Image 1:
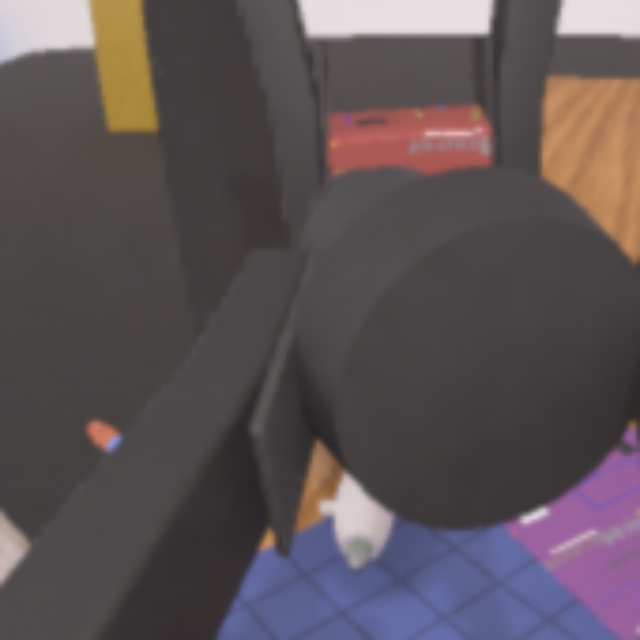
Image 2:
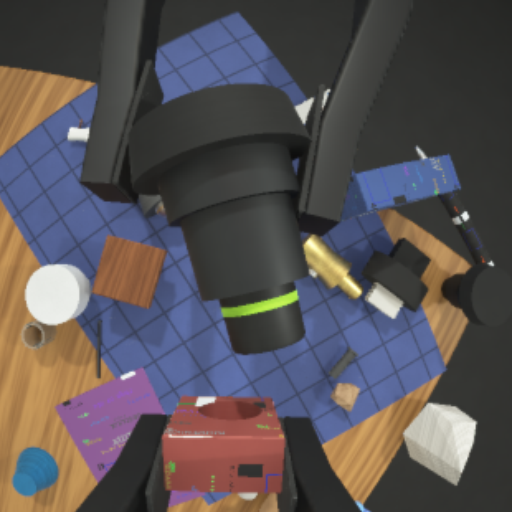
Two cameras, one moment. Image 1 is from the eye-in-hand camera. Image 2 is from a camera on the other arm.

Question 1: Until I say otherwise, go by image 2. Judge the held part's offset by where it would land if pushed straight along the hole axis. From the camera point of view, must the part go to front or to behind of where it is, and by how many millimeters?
To behind, 18.4 mm
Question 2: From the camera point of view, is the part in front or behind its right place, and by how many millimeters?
In front, 18.4 mm
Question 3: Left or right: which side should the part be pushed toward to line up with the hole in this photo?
left
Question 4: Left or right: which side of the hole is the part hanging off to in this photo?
right
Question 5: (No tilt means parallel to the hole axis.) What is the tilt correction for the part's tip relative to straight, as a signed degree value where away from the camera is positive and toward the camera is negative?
-5°
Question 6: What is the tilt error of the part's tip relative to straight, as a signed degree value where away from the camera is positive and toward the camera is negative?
+5°
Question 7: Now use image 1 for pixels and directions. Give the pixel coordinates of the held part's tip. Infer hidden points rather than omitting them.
[357, 220]
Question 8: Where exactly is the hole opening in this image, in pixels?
[407, 243]
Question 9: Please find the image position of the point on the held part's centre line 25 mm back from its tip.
[399, 268]
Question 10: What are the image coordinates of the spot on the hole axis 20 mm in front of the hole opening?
[415, 285]
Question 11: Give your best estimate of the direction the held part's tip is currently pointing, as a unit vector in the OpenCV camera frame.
[-0.41, -0.34, 0.85]
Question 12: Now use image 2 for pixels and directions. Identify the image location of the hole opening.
[230, 409]
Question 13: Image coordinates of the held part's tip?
[269, 342]
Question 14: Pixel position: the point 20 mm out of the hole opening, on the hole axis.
[231, 353]
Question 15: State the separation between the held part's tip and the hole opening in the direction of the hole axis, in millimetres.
26.4
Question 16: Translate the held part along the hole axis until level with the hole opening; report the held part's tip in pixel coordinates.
[265, 428]
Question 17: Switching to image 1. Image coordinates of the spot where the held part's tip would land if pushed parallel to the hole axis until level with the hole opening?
[353, 170]
